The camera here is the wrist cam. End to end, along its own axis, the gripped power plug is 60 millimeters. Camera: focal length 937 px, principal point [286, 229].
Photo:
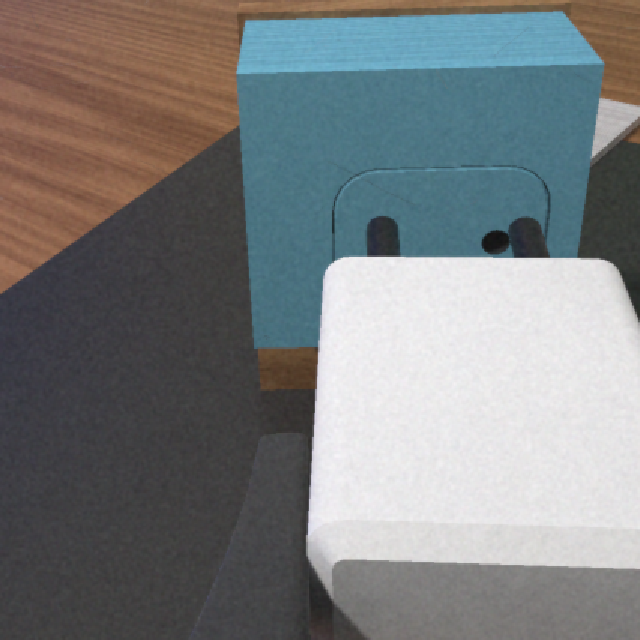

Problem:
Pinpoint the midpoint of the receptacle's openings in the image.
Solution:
[439, 243]

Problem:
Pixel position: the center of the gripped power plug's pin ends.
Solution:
[452, 228]

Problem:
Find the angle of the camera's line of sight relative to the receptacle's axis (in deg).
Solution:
32

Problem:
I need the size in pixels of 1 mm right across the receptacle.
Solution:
6.0

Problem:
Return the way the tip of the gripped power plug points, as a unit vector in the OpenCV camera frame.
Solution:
[0.07, -0.54, 0.84]

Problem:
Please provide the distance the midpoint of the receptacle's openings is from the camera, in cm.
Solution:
16.0 cm

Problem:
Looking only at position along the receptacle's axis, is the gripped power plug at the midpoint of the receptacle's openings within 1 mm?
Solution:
no

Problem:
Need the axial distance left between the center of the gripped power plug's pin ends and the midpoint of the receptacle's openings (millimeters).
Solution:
25.6

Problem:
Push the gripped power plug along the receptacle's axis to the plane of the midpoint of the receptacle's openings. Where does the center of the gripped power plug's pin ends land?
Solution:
[430, 147]

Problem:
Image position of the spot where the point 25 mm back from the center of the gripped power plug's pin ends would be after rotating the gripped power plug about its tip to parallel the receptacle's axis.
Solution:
[483, 339]

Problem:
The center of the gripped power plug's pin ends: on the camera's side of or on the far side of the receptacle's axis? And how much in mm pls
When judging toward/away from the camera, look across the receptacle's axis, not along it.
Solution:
17.9 mm to the camera's side

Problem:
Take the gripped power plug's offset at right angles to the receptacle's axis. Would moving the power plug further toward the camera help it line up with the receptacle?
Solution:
No

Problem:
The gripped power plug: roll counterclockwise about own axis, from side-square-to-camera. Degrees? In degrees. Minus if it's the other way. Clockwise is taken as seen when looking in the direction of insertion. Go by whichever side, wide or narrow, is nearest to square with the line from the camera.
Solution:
-10

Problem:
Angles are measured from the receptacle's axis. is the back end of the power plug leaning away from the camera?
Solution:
yes

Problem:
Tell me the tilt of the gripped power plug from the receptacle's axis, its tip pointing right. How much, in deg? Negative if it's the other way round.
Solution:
+4

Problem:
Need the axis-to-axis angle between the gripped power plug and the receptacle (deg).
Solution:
4

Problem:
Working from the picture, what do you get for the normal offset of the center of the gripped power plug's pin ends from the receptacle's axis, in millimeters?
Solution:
18.0
